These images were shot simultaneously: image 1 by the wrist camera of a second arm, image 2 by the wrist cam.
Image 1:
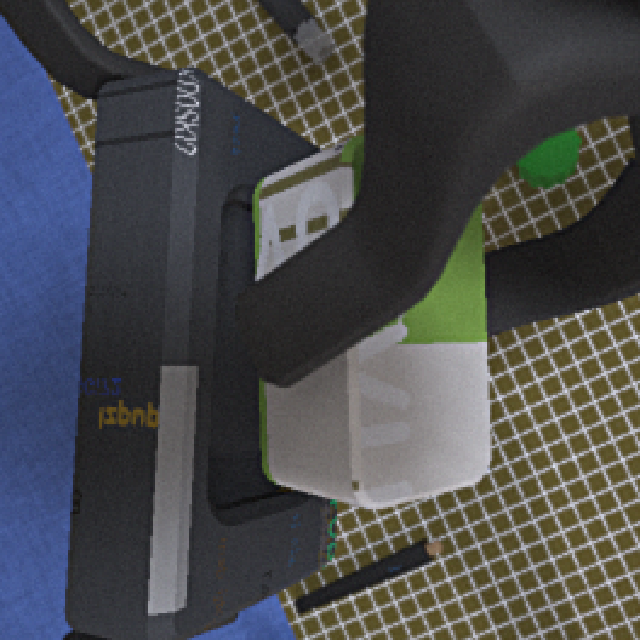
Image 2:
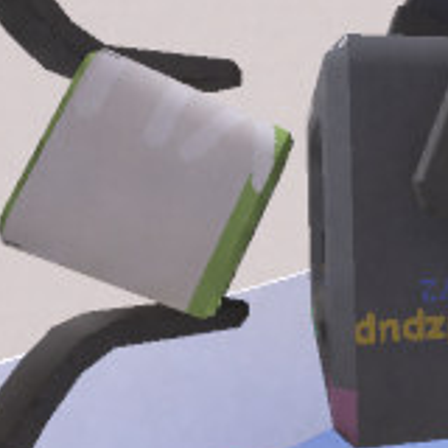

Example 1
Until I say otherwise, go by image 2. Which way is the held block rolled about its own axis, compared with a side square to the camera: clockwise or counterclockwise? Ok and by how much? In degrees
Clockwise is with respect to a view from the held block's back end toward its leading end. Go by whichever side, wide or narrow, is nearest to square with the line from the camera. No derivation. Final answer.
0.8° counterclockwise
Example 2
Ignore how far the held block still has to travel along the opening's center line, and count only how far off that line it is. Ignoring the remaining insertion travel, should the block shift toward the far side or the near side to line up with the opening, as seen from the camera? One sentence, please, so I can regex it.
It should shift toward the far side.
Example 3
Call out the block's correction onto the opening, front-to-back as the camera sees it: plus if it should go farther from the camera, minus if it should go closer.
+4 mm
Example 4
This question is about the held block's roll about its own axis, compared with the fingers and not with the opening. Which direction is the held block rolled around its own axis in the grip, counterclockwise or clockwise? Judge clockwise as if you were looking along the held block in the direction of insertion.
counterclockwise
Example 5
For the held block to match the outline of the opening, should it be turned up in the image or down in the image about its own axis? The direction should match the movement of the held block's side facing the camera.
down
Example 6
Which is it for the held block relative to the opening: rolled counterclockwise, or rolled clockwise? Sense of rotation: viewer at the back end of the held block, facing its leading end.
counterclockwise
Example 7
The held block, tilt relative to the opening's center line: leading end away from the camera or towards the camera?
away
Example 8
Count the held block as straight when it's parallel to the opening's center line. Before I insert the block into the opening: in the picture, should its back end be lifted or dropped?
Dropped
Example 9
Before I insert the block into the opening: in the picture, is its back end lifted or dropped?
Lifted
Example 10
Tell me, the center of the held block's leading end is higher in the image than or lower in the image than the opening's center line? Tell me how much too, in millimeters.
0 mm
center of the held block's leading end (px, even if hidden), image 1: [326, 330]
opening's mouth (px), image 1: [278, 355]
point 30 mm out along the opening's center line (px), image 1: [460, 357]
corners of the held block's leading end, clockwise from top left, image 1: [255, 180], [378, 201], [387, 458], [265, 481]
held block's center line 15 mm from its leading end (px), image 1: [388, 324]
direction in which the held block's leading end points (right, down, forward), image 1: [-0.70, 0.03, 0.71]
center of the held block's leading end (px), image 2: [255, 229]
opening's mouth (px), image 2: [315, 224]
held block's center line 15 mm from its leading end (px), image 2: [148, 184]
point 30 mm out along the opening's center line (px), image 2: [90, 232]
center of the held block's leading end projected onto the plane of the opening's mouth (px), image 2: [316, 226]
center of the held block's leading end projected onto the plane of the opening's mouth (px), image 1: [280, 330]
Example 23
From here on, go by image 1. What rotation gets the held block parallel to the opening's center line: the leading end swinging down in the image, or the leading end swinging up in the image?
up
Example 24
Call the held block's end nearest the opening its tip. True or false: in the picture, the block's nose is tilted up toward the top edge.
False
